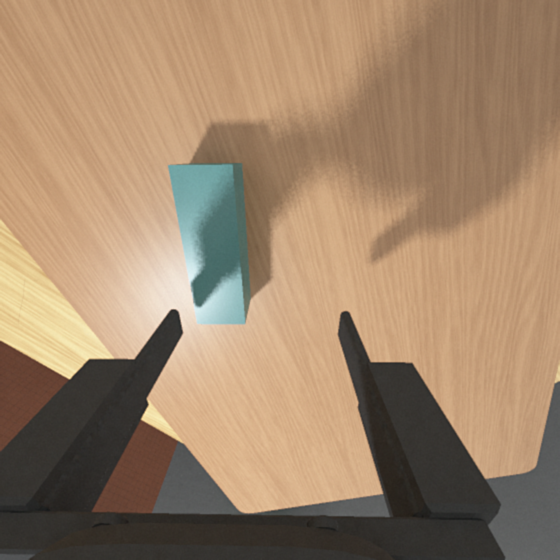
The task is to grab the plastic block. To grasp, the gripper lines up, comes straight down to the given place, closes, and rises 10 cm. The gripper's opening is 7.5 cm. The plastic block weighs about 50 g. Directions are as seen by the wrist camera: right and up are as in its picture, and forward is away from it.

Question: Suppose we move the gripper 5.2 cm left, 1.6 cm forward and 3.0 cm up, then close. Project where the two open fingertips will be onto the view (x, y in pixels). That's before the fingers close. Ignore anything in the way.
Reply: [98, 262] and [235, 263]

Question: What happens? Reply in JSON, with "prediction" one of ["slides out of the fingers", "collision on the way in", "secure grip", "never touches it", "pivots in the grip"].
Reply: {"prediction": "collision on the way in"}
